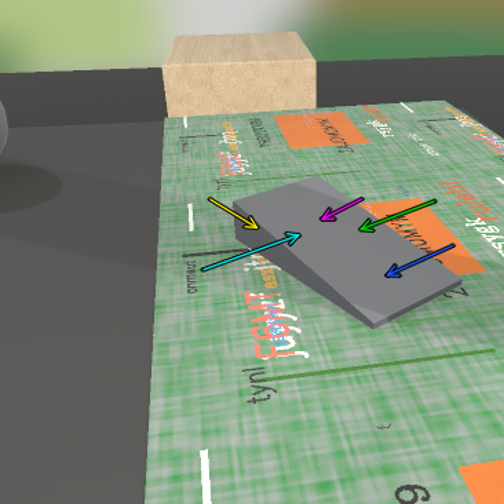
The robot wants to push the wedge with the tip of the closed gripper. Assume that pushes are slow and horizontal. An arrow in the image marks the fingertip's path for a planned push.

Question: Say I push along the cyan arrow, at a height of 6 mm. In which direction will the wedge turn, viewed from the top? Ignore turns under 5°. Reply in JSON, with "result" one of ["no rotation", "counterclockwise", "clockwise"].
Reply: {"result": "clockwise"}
